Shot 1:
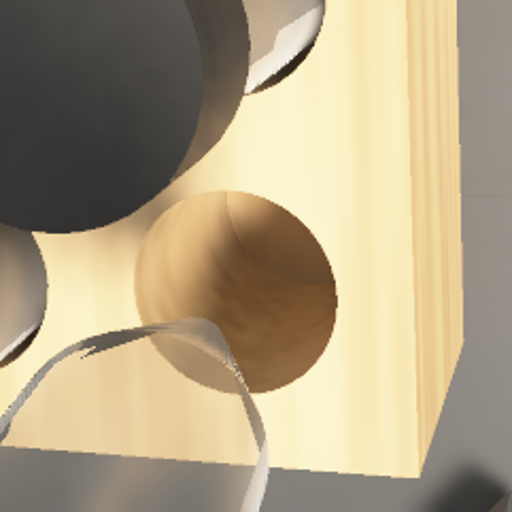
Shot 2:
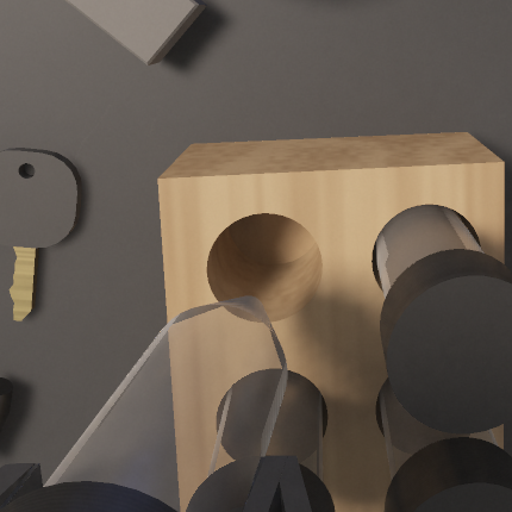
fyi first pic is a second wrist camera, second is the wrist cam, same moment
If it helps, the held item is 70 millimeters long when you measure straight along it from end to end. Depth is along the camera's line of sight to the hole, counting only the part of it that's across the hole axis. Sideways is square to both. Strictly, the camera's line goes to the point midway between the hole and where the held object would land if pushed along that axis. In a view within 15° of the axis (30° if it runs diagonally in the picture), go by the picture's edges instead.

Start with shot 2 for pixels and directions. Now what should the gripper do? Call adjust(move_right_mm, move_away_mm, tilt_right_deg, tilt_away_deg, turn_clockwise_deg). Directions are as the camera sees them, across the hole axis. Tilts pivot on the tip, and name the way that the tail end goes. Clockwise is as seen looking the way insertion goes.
adjust(1.3, -1.9, 7, -2, 0)
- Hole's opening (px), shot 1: (233, 293)
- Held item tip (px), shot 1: (197, 343)
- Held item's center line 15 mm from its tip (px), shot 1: (155, 422)
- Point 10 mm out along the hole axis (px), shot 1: (201, 332)
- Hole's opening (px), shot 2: (265, 268)
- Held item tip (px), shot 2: (249, 309)
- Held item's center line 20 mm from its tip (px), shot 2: (218, 370)
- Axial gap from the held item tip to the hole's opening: 15 mm
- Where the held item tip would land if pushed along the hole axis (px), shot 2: (257, 275)
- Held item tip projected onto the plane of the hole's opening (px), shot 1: (247, 282)
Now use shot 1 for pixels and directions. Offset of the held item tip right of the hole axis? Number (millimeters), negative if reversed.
0
